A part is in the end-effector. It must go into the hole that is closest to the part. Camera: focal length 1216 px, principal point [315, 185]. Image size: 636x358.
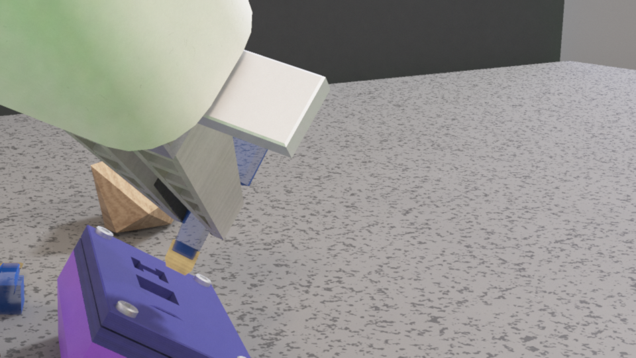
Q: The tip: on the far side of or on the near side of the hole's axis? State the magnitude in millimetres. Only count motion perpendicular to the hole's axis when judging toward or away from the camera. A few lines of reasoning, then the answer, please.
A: Tip at [176, 270], hole at [166, 311]
Gap along the axis ≈ 12.3 mm
Pushed straight in, it lands at [156, 305]
Its miss has a component of 0.9 px to the far side
Scale that way ≈ 0.76 px/mm
Offset = 0.9 / 0.76 = 1.2 mm
So: 1.2 mm to the far side

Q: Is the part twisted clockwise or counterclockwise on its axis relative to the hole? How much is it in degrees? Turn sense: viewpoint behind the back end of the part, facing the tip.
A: 30 degrees clockwise

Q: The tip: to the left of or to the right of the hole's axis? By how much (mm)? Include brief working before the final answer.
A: Tip at [176, 270], hole at [166, 311]
Gap along the axis ≈ 12.3 mm
Pushed straight in, it lands at [156, 305]
Its miss has a component of 11.1 px left
Scale that way ≈ 3.31 px/mm
Offset = 11.1 / 3.31 = 3.4 mm
So: 3.4 mm left

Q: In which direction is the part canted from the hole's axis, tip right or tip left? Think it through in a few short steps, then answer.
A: Tip at [176, 270]
30 mm back along its center line: [216, 180]
If it were straight, that would be at [224, 184]
The difference has a component of 8.3 px left
At about 3.34 px/mm, that's 8.3 / 3.34 = 2.5 mm
Its back end leans asin(2.5 / 30) = 5° that way, so its tip points right
So: right
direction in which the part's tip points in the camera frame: [-0.42, 0.91, 0.07]
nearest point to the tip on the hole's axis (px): [185, 276]
